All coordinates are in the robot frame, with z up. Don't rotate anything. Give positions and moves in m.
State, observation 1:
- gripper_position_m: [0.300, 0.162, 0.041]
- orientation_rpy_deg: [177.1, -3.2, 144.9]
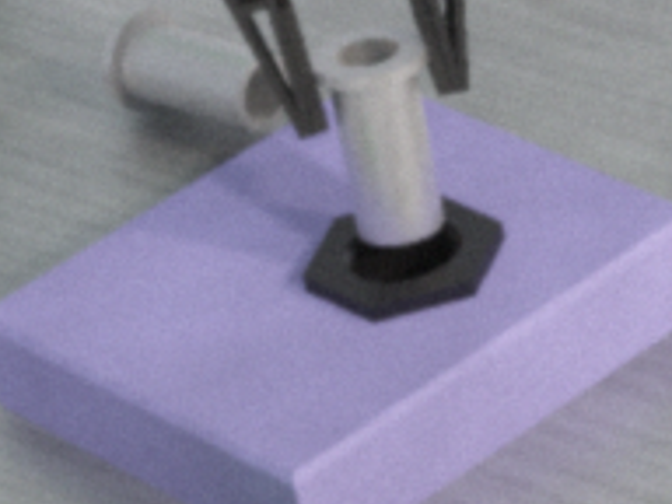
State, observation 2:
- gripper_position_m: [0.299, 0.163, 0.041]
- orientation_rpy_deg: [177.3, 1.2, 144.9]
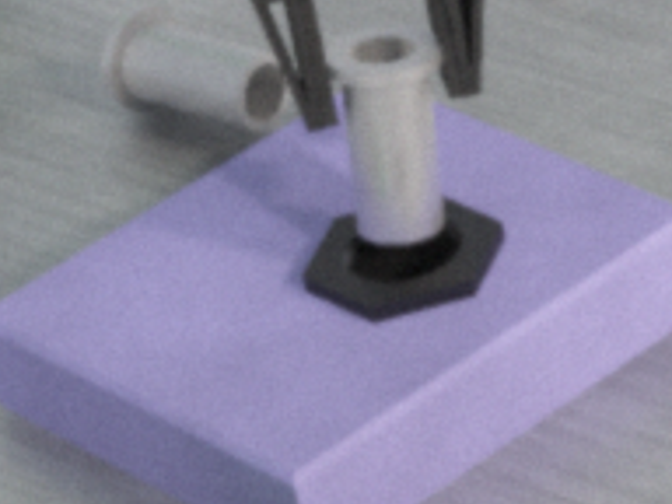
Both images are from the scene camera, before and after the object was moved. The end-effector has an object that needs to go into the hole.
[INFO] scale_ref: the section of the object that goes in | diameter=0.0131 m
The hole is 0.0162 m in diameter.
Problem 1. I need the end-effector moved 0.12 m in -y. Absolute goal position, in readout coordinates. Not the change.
[0.299, 0.043, 0.041]

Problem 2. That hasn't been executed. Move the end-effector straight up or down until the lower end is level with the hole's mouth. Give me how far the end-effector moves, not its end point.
[0.000, 0.000, -0.003]

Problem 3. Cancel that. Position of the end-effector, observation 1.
[0.300, 0.162, 0.041]
